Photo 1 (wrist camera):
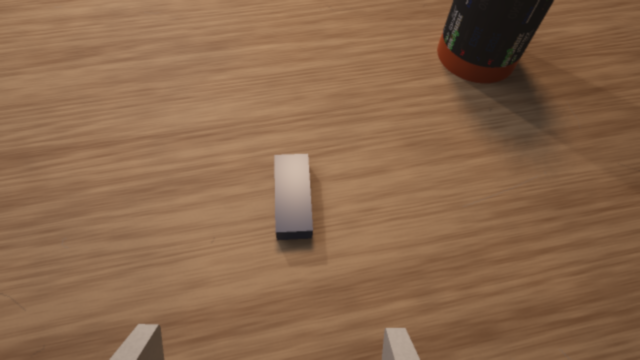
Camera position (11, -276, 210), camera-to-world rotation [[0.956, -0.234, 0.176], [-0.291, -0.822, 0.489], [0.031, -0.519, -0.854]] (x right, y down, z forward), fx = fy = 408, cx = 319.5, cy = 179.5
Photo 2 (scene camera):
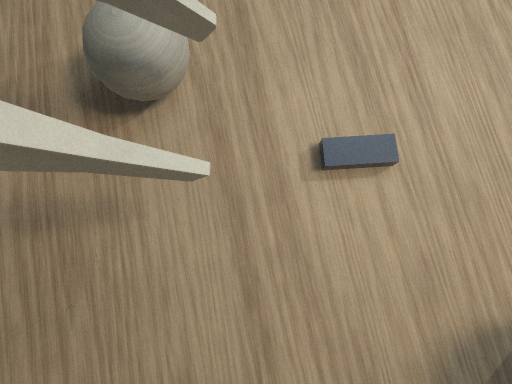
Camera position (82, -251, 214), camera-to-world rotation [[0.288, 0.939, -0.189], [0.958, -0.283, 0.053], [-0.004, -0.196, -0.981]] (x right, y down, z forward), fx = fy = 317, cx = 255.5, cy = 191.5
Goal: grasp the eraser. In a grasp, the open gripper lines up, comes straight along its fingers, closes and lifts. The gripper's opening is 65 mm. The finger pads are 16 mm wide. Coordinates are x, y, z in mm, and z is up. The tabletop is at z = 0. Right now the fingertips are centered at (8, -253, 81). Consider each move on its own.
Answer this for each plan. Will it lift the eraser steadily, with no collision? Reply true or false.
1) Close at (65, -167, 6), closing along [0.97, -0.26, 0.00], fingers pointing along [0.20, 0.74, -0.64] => false
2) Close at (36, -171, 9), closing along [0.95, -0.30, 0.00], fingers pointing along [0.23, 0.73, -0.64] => true
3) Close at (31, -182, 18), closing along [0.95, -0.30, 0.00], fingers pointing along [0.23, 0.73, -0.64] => false
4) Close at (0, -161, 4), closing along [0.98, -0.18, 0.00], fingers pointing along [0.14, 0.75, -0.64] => false
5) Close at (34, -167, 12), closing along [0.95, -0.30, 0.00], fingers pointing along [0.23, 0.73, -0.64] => true
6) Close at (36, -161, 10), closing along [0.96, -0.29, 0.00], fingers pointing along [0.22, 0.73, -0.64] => true
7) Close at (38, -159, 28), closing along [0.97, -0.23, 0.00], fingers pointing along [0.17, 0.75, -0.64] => false
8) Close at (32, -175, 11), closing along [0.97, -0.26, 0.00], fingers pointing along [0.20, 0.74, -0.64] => true
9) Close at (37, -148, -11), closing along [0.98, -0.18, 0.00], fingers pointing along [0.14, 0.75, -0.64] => false
